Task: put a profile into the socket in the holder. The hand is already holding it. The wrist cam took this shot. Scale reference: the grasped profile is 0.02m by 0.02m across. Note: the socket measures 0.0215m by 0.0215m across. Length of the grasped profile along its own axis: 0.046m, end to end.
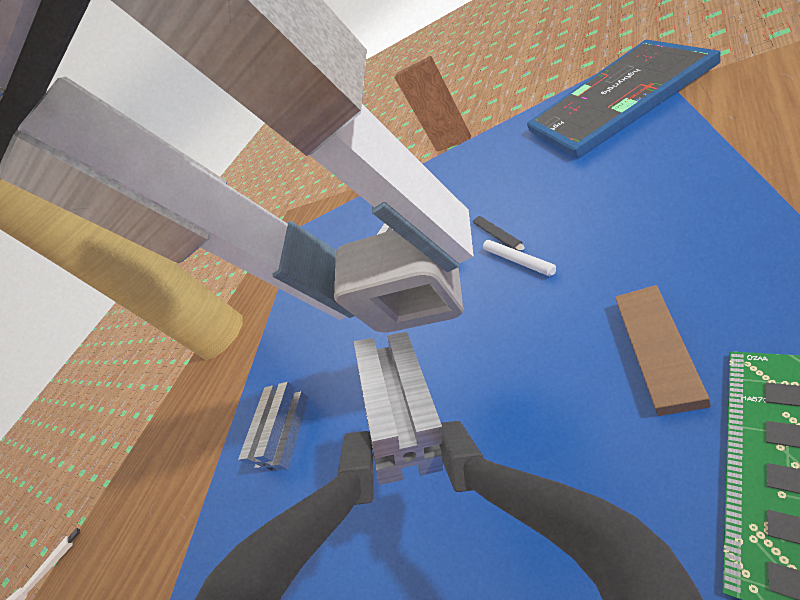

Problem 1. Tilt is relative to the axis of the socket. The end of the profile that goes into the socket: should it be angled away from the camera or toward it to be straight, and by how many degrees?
Toward the camera, 30.5°
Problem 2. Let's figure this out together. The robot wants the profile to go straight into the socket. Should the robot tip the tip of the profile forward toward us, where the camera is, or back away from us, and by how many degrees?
Forward toward us, 30.5 degrees.
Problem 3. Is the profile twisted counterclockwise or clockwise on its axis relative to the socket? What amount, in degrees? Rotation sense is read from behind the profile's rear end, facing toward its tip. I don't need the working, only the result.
clockwise, 23.9 degrees
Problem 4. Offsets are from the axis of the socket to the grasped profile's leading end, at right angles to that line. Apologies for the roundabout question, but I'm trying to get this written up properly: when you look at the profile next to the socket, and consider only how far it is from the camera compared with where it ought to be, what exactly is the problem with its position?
It's too far from the camera
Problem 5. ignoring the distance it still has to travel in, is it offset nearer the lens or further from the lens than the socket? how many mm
further from the lens, 4.6 mm
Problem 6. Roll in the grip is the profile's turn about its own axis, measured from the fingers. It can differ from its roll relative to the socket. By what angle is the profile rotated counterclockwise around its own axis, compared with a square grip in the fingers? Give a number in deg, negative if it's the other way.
1.6
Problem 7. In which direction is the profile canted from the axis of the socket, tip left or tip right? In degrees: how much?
left, 10.1 degrees
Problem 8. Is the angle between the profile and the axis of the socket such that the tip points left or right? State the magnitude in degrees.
left, 10.1 degrees
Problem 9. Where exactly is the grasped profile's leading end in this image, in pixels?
[383, 357]
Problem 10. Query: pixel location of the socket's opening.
[412, 304]
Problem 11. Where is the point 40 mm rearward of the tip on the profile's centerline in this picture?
[405, 440]
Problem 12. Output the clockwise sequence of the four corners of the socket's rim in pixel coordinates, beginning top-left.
[375, 299], [428, 286], [447, 309], [398, 320]
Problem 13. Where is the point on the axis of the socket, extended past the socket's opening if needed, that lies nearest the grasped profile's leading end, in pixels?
[414, 351]
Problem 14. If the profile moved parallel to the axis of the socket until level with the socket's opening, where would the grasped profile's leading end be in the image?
[382, 310]
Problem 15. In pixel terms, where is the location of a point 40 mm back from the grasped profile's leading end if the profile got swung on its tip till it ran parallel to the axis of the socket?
[385, 470]
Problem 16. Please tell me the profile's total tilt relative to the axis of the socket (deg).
32.0 degrees
